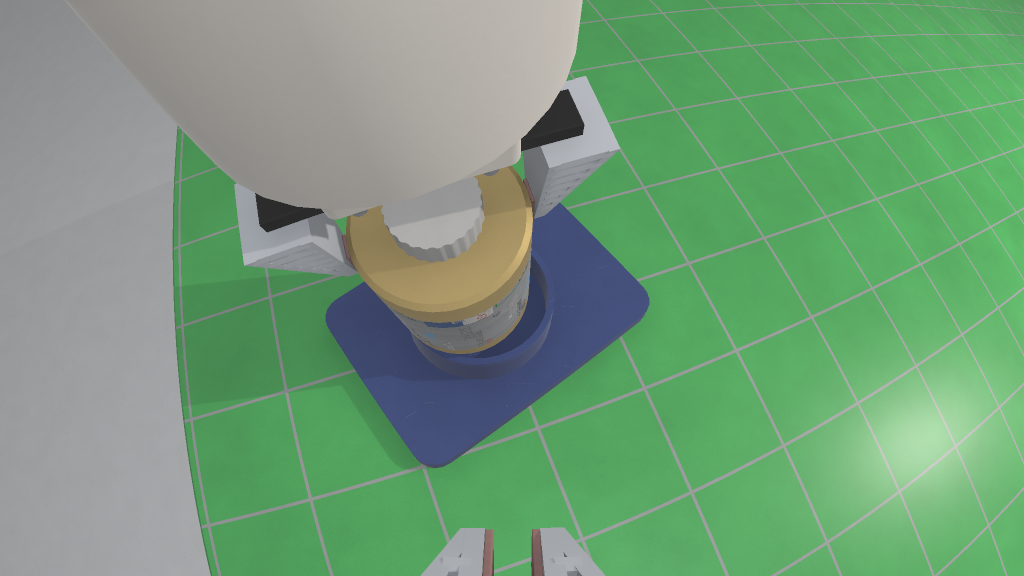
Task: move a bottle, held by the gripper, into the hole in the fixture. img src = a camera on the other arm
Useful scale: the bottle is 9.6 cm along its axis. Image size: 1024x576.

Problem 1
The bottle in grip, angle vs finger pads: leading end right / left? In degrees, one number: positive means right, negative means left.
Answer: 0
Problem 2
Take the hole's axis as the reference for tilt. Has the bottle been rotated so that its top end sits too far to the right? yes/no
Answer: no
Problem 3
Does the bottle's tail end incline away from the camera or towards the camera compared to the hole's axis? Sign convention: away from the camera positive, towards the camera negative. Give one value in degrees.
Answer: -12
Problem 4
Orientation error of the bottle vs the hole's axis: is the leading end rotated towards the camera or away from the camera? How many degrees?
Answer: 12° away
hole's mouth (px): (478, 292)
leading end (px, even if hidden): (462, 289)
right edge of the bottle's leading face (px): (523, 282)
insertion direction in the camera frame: [-0.02, 0.48, 0.88]
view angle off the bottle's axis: 17°
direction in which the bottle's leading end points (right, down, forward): [0.01, 0.27, 0.96]
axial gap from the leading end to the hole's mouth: 7.7 mm
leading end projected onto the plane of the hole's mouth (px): (463, 296)
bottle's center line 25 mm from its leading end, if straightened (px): (458, 260)
